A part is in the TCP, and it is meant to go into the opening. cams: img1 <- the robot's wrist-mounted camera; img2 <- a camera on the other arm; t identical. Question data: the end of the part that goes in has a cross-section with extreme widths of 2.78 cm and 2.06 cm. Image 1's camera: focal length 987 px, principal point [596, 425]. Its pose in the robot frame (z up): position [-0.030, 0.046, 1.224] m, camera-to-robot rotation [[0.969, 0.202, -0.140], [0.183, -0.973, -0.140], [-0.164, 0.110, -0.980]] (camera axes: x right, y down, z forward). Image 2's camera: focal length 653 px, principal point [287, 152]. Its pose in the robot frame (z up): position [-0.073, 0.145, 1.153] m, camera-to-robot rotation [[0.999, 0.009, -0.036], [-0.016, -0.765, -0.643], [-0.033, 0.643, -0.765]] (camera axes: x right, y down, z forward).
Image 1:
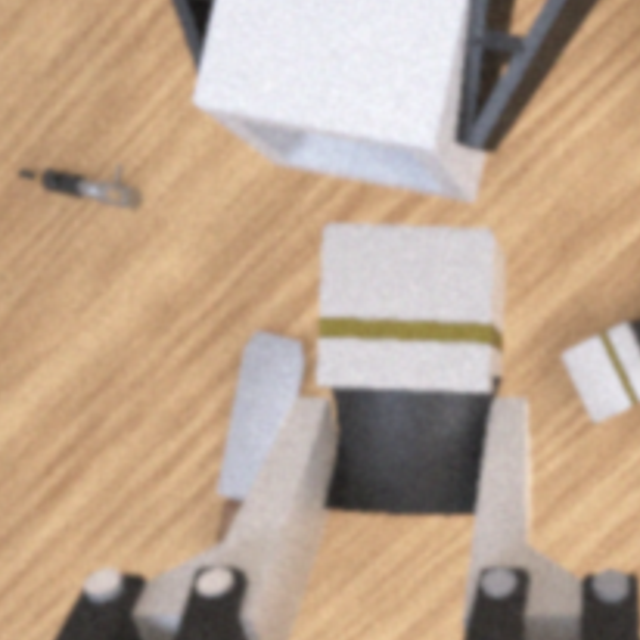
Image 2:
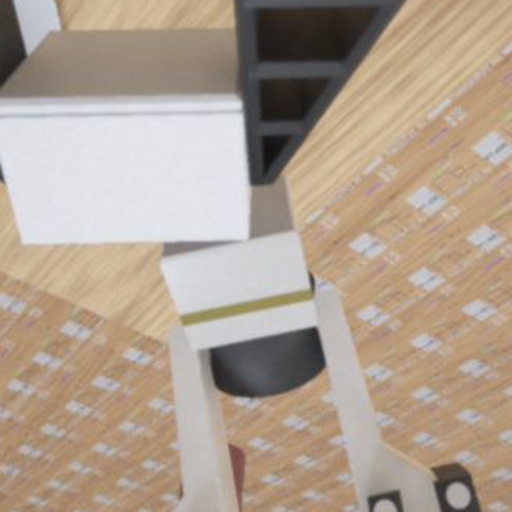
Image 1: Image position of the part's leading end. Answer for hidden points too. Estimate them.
[420, 237]

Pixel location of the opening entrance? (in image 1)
[345, 157]

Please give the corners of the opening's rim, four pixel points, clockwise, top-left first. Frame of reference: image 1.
[234, 119], [411, 152], [444, 191], [288, 162]

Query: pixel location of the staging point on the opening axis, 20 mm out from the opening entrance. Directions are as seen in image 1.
[320, 273]

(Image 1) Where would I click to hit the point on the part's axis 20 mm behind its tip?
[415, 353]

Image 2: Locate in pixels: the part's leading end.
[226, 214]

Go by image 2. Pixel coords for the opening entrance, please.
[150, 191]

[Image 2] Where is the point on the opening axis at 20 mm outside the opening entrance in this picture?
[161, 271]

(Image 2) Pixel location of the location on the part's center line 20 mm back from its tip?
[246, 283]

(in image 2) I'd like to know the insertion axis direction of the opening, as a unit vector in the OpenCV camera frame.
[-0.01, -0.86, -0.51]

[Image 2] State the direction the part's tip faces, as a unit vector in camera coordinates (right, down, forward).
[-0.18, -0.83, -0.54]

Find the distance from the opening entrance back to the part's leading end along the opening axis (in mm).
9.8 mm

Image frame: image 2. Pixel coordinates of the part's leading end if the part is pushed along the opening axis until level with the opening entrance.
[223, 174]

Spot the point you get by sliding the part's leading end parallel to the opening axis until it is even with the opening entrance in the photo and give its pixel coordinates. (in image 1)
[432, 182]

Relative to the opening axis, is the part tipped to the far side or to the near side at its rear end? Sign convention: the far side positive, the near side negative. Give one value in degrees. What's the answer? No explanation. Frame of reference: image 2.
0.6

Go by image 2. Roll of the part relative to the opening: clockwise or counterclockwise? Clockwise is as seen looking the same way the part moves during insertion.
clockwise

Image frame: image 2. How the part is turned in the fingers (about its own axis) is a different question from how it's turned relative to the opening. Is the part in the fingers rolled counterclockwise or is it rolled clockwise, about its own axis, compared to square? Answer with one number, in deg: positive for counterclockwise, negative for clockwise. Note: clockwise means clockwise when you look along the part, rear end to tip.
0.2

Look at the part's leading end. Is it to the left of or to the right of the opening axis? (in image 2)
right

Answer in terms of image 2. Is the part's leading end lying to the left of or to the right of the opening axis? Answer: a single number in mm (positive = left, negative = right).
-14.5

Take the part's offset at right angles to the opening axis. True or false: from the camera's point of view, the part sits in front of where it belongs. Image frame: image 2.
False

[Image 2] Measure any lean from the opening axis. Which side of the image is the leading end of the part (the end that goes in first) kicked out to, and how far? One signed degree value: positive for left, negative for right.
9.8°

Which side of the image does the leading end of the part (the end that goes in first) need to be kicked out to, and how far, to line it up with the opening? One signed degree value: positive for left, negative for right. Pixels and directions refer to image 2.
-9.8°

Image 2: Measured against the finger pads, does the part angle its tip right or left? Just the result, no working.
right
